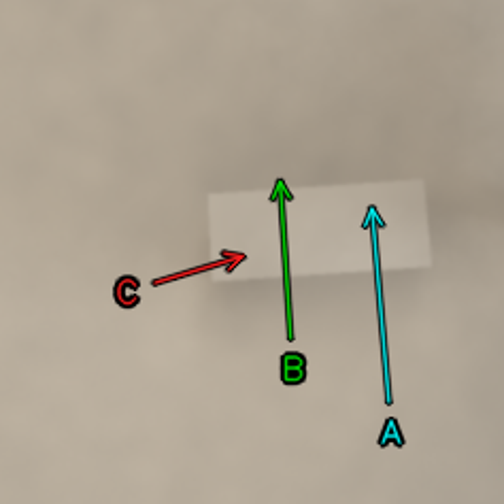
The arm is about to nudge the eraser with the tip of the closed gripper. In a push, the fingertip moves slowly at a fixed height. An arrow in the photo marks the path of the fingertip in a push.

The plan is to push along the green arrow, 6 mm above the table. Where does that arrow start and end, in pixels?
From (290, 338) to (280, 181)

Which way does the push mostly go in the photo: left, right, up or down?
up

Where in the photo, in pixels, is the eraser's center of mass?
(317, 231)

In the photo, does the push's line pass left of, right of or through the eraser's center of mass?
Left of it

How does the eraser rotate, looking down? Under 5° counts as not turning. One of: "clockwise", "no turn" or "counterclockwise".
clockwise
